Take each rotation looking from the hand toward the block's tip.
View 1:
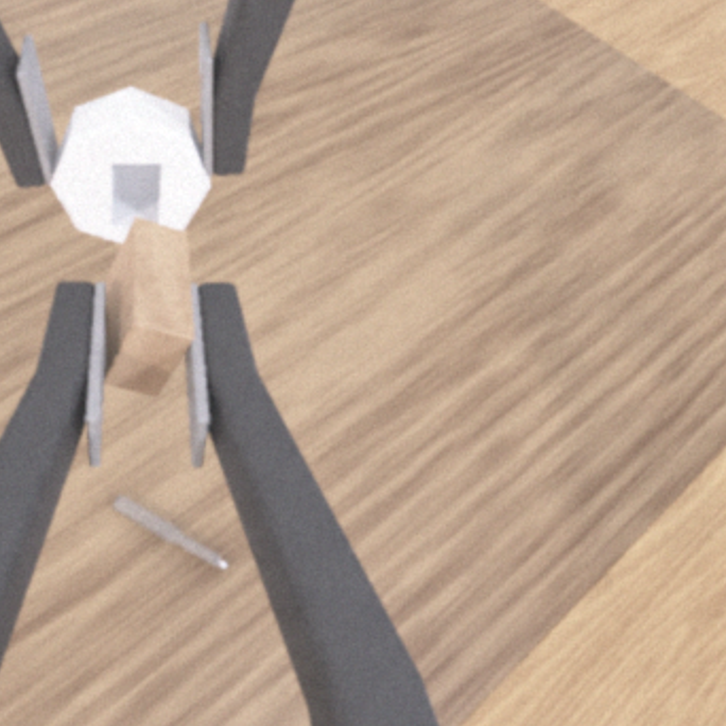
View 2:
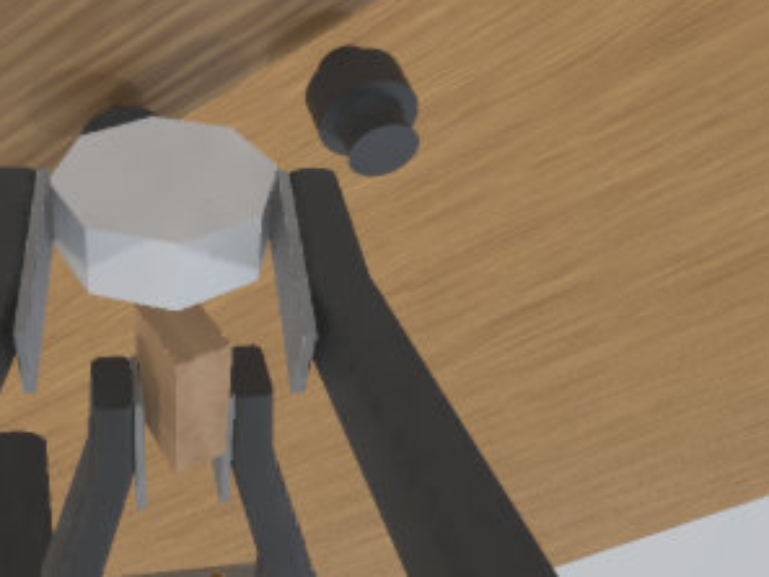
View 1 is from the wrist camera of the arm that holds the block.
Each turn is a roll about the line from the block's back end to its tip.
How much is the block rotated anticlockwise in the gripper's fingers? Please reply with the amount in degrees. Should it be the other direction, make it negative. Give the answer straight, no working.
-20
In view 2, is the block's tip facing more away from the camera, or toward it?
Toward
